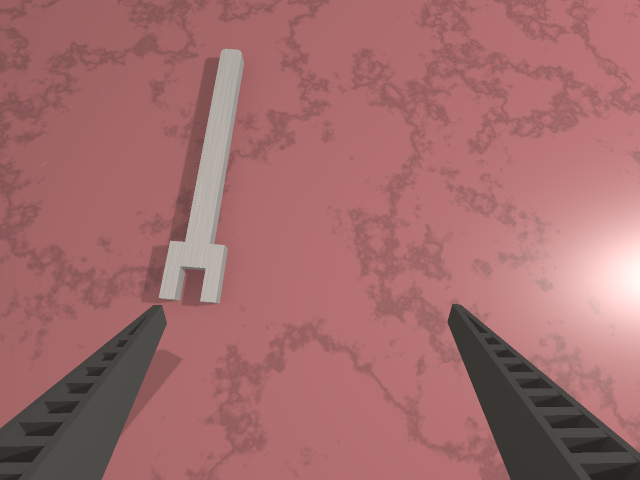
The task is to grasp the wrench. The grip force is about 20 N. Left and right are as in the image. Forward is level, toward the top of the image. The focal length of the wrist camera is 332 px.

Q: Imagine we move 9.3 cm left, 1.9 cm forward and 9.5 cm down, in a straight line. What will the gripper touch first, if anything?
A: The table

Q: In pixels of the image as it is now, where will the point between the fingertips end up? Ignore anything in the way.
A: (158, 288)

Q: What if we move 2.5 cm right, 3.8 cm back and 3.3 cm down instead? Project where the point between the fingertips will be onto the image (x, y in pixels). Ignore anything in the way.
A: (371, 414)

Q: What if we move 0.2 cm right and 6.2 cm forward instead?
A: (315, 149)

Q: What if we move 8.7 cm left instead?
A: (42, 313)

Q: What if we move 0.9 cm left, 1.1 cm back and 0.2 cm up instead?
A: (279, 350)

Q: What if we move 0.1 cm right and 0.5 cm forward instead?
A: (313, 298)

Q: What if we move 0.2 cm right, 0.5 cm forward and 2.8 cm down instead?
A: (315, 304)

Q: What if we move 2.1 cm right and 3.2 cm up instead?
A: (393, 307)
